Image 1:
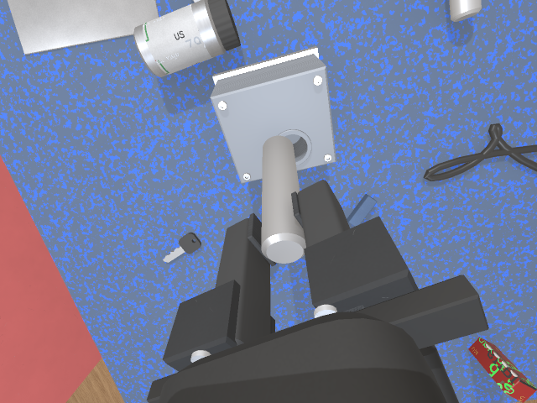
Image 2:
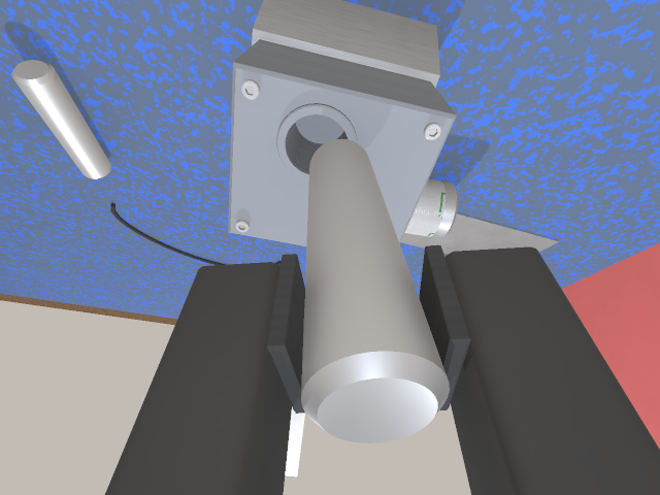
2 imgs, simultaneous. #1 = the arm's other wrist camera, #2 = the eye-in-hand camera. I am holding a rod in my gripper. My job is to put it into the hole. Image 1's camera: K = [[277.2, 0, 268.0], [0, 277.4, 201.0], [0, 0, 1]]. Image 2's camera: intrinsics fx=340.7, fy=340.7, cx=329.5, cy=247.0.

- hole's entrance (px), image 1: [291, 149]
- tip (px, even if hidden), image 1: [277, 147]
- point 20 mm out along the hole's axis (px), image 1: [295, 165]
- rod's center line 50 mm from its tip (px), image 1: [281, 203]
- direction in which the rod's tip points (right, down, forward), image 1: [-0.01, -0.67, 0.74]
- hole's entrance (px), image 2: [316, 147]
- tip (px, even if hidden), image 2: [339, 167]
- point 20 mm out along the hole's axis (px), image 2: [312, 178]
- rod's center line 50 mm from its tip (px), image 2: [355, 267]
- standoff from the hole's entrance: 2 mm
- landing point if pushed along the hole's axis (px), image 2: [339, 164]
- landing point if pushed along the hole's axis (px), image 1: [277, 146]
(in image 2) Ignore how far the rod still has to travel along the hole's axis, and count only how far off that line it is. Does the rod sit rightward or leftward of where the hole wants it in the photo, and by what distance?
Rightward, 8 mm
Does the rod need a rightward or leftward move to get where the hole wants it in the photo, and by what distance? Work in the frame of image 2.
Leftward, 8 mm
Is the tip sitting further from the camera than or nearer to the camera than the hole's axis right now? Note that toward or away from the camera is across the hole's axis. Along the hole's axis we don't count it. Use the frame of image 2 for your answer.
further
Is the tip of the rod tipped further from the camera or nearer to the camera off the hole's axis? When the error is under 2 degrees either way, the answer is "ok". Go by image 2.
further
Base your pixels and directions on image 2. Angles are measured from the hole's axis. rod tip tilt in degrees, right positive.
-3.3
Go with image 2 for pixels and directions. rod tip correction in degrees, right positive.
3.3
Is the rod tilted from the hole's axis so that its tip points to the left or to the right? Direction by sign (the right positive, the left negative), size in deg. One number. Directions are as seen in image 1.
2.6
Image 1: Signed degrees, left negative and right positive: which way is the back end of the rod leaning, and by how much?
-2.6°
